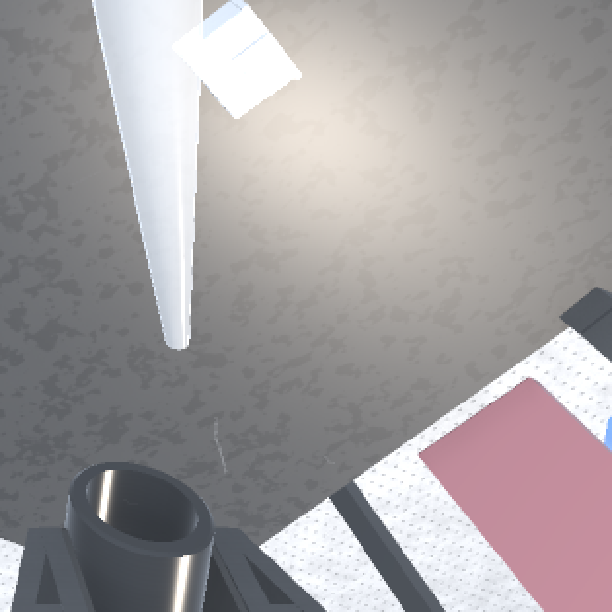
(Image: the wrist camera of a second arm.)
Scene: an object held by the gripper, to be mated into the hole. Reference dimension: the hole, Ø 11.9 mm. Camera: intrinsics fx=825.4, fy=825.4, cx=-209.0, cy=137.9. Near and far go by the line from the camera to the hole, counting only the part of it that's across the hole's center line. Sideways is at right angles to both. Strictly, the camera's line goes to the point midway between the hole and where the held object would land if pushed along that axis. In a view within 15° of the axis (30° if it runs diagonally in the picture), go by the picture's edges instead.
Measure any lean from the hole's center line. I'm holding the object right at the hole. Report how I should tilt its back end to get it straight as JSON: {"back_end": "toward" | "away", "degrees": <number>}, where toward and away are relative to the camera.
{"back_end": "away", "degrees": 12}

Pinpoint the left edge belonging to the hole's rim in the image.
(86, 487)

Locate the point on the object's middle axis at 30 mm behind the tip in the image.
(153, 78)

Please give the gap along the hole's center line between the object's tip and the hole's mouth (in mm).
22.3 mm

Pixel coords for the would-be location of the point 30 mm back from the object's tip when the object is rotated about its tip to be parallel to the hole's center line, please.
(218, 59)

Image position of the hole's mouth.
(140, 503)

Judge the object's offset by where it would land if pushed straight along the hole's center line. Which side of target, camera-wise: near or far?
Near.

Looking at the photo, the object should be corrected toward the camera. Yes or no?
No

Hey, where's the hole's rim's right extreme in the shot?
(197, 520)

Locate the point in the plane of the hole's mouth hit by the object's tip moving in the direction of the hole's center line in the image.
(151, 519)

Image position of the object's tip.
(177, 342)
